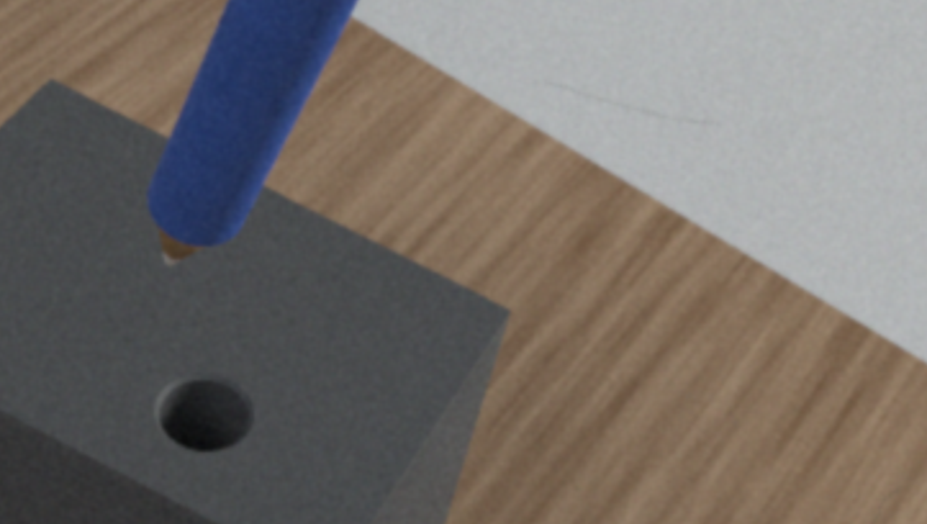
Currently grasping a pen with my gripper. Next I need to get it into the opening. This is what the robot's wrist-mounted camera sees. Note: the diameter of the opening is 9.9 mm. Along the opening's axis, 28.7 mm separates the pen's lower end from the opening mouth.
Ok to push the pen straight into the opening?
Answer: Not yet. Tilt the pen's tail end 11 deg to the left and 9 deg away from the viewer, pivoting on its leading end. Shift the pen 5.1 mm to the right and 2.8 mm away from the viewer. Then guide it straight in.
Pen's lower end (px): [169, 261]
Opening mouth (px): [204, 412]
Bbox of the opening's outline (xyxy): [159, 377, 249, 449]
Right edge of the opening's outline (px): [249, 416]
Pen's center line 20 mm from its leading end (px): [220, 153]
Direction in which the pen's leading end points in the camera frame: [-0.41, 0.46, 0.79]
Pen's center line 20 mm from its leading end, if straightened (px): [181, 119]
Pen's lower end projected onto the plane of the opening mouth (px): [155, 429]
